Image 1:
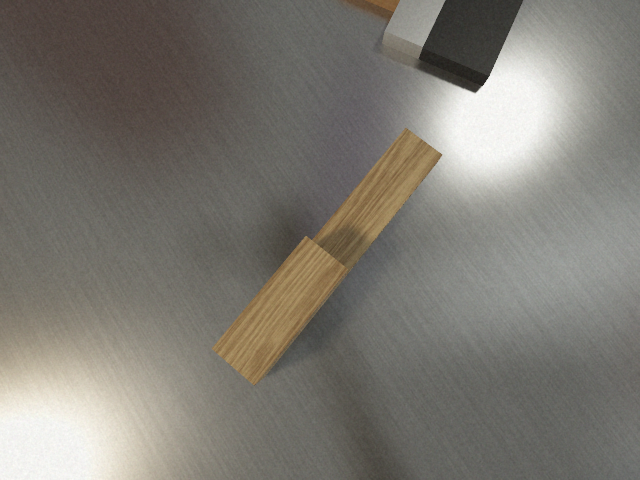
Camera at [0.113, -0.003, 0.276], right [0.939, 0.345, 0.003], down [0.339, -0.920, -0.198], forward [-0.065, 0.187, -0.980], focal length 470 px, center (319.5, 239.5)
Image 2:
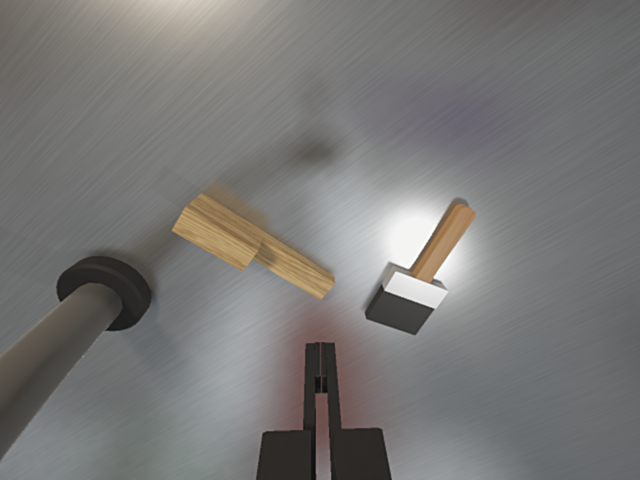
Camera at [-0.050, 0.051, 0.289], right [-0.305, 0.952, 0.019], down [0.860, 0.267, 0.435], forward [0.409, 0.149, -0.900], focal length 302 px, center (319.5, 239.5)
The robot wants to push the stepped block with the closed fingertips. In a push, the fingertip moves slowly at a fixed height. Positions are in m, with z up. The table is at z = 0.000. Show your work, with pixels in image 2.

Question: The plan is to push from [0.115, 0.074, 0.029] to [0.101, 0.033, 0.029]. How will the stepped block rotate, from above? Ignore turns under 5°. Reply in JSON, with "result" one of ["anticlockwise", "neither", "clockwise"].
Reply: Center of mass: [245, 243]
Path: [286, 274] to [249, 252]
Looking along the push, its line passes 0.001 m right of the center of mass.
That leaves almost no lever to turn it.
Answer: {"result": "neither"}
